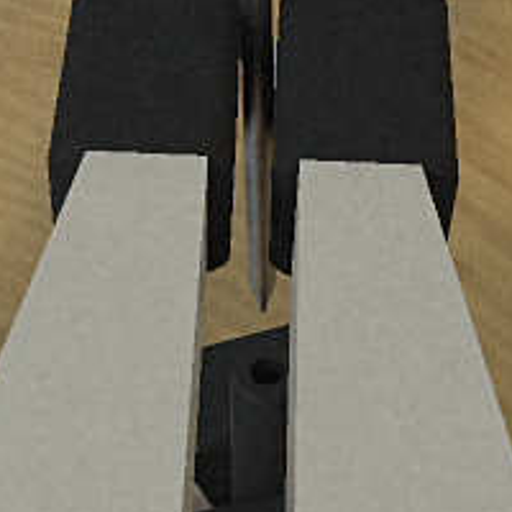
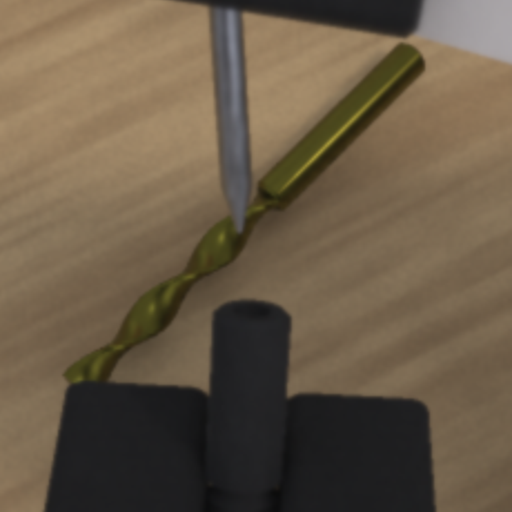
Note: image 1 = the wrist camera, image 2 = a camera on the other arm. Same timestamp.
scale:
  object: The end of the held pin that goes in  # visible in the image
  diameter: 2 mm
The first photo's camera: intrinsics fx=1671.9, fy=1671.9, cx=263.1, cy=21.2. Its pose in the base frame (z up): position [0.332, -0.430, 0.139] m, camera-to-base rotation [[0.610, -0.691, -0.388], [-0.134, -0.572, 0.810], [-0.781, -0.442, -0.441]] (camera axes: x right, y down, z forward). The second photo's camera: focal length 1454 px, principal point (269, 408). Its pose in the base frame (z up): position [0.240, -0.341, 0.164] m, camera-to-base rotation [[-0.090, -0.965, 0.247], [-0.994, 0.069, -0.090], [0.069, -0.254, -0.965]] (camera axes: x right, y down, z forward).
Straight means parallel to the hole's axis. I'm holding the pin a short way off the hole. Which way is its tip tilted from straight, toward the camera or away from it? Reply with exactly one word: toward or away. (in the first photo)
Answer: toward
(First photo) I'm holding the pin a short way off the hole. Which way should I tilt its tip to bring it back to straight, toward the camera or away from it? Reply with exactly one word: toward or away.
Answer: away
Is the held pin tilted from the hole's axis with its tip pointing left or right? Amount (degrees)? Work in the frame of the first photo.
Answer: right, 2°
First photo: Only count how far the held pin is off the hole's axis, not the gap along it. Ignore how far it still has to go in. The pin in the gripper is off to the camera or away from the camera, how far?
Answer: Away from the camera, 1.1 mm.
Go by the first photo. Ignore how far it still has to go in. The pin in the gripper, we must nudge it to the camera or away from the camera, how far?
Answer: To the camera, 1.1 mm.
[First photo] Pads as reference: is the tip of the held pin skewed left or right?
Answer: right
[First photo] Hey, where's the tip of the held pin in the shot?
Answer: (262, 311)
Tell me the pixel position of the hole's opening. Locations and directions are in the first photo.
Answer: (266, 371)
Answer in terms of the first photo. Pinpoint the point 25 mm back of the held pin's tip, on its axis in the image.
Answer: (256, 9)
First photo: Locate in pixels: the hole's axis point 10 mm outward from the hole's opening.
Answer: (268, 277)
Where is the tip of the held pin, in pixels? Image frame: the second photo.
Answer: (239, 232)
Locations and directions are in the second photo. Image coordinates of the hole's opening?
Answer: (252, 310)
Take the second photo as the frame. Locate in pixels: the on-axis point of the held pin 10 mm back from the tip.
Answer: (229, 71)
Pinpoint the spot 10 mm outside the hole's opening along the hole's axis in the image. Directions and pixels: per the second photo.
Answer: (260, 156)
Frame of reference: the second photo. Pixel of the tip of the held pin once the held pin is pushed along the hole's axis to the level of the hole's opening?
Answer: (235, 311)
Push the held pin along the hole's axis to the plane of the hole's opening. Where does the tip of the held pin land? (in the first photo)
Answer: (262, 359)
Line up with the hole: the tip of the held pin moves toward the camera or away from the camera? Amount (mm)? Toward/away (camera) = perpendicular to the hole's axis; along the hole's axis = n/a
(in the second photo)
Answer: away, 0.3 mm
